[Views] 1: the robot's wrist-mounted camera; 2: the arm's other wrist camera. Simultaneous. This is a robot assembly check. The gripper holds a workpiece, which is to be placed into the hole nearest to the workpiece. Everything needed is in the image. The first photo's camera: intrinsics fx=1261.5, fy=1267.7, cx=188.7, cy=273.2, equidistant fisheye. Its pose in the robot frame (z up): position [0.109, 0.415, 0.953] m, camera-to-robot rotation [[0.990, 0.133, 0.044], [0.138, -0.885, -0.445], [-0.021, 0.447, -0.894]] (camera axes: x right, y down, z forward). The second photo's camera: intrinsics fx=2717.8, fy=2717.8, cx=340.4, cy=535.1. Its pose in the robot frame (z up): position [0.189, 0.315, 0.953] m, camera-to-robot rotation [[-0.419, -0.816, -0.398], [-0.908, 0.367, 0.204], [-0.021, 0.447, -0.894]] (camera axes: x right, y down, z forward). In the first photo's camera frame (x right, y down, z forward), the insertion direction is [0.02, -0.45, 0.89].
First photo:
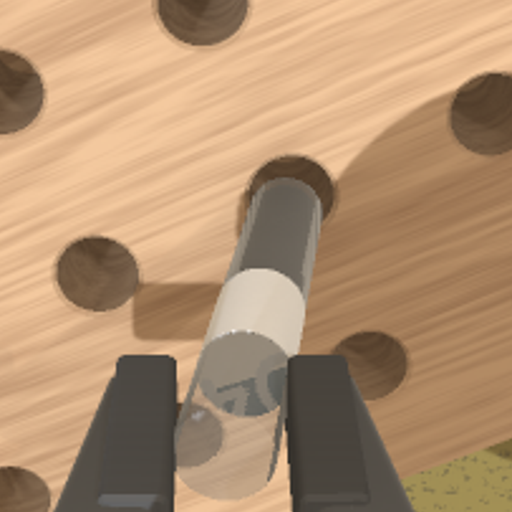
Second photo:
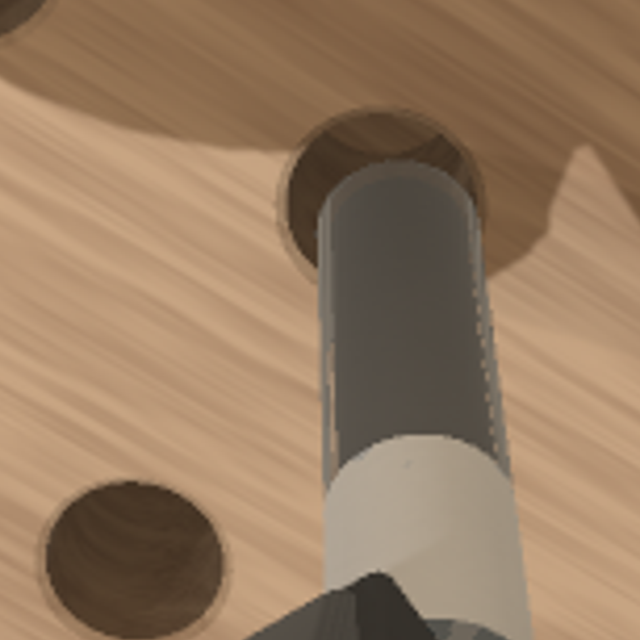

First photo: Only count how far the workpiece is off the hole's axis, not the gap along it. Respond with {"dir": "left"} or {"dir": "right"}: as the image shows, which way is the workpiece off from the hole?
{"dir": "left"}
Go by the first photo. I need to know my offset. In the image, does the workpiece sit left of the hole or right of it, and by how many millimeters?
Left of it, 1.0 mm
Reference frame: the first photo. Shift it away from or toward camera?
Toward
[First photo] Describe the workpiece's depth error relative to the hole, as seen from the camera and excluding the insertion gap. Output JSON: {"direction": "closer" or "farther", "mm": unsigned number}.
{"direction": "farther", "mm": 0.7}
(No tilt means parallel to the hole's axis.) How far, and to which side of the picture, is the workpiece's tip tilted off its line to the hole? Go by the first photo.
8° to the right
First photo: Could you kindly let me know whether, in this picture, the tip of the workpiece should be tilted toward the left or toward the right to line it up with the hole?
The tip should be tilted toward the left.
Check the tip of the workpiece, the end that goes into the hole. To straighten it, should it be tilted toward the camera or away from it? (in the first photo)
Toward the camera
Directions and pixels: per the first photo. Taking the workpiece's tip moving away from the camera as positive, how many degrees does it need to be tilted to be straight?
-4°
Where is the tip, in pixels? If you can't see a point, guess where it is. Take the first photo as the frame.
[286, 210]
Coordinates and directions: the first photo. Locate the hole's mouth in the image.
[291, 197]
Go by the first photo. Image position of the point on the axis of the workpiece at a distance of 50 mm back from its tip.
[246, 366]
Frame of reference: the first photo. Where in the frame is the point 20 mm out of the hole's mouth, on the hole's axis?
[299, 255]
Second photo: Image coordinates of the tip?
[397, 226]
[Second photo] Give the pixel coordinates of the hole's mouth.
[380, 208]
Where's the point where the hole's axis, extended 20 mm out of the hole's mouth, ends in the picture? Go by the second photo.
[378, 318]
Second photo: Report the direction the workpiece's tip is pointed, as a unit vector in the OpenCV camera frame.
[-0.02, -0.57, 0.82]
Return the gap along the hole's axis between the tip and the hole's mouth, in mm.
2.8 mm
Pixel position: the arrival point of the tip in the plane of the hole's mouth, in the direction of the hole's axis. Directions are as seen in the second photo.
[397, 212]
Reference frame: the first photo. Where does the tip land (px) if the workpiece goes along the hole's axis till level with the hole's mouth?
[285, 202]
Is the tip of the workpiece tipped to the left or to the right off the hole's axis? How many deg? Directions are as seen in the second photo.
Left, 2°
